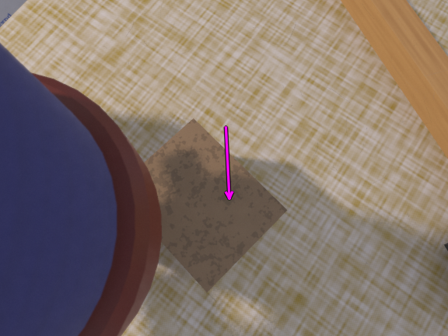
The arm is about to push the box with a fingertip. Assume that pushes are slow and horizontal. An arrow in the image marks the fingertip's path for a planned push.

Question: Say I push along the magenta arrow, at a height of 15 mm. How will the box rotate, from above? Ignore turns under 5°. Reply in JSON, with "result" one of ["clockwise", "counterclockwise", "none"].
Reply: {"result": "clockwise"}

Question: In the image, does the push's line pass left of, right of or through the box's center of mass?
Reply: Right of it

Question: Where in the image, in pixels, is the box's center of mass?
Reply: [200, 206]

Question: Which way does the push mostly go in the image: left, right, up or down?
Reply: down

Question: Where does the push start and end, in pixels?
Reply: From [225, 127] to [229, 198]
